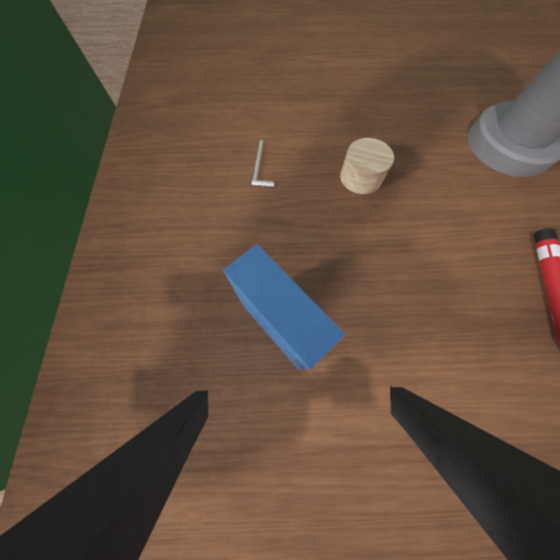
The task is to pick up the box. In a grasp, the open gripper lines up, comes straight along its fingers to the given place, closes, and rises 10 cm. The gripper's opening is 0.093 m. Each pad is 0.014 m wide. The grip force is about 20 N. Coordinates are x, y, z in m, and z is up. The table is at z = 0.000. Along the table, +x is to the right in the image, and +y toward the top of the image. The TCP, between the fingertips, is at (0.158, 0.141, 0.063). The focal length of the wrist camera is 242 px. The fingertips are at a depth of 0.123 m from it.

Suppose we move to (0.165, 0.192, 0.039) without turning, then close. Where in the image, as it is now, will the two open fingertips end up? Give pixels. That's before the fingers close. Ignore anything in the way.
(235, 313) and (371, 311)

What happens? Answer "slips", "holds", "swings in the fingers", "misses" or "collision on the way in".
holds

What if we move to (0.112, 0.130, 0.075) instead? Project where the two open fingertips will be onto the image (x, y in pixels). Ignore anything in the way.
(96, 433) and (303, 429)

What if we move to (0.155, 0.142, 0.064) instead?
(202, 401) and (384, 397)

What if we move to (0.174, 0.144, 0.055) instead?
(240, 394) and (410, 391)

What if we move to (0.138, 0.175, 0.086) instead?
(157, 328) and (355, 325)

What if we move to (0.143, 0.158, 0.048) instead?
(192, 368) and (349, 365)

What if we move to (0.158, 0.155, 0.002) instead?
(232, 371) and (352, 369)

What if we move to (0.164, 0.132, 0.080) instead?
(207, 429) and (421, 425)

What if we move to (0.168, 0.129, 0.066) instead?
(223, 430) and (415, 426)
